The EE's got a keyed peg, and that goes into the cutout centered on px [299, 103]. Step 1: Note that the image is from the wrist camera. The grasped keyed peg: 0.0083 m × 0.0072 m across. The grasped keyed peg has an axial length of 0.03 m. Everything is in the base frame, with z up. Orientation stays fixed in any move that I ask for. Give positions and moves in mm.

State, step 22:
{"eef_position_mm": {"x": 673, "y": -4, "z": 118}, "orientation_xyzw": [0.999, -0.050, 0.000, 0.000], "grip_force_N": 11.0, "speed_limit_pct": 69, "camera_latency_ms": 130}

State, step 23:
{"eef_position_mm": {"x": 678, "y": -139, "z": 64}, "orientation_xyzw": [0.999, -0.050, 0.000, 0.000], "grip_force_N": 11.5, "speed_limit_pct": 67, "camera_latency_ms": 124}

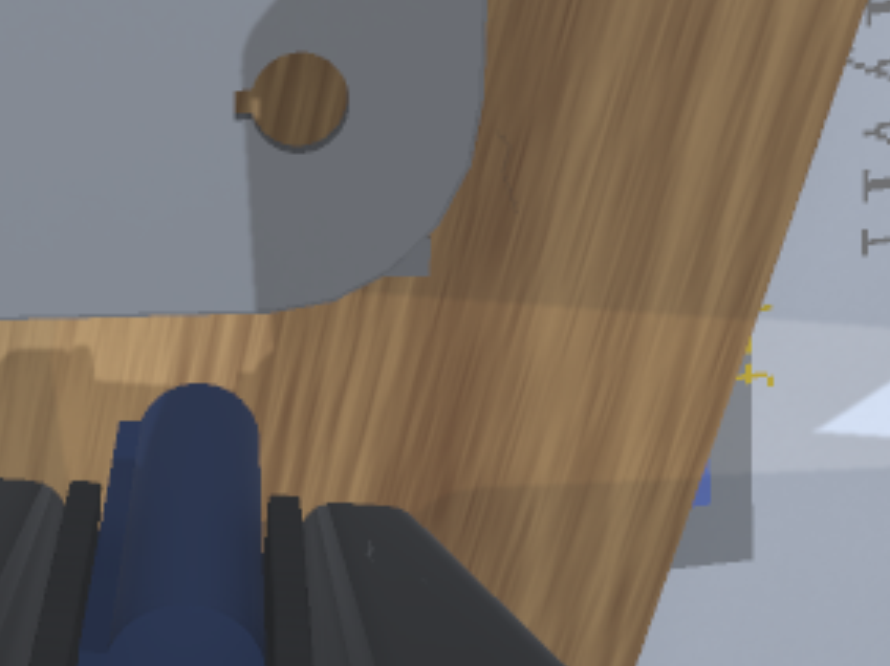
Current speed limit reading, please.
67%
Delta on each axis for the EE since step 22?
{"x": 5, "y": -135, "z": -54}
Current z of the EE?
64 mm
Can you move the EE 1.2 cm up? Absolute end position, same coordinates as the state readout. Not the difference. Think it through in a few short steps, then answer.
Now at {"x": 678, "y": -139, "z": 64}
Move by {"x": 0, "y": 0, "z": 12}
x: 678 + 0 = 678
y: -139 + 0 = -139
z: 64 + 12 = 76
Final answer: {"x": 678, "y": -139, "z": 76}
